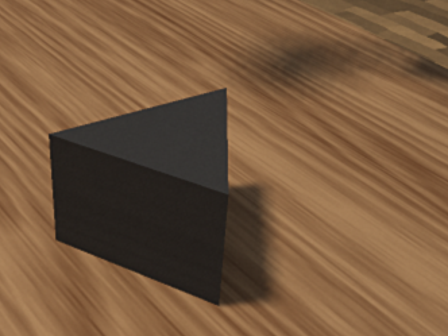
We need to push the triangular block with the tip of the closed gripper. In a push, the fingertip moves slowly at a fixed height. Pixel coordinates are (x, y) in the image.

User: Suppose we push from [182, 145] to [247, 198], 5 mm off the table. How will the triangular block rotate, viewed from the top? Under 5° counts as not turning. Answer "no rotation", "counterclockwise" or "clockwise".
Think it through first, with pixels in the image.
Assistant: In the image, it goes mostly right.
The center of mass is at [166, 190]. Projected to the push's height, it's at [165, 227].
The push's line passes above the center of mass.
Pushing right, above the center of mass, turns it clockwise.
Answer: clockwise
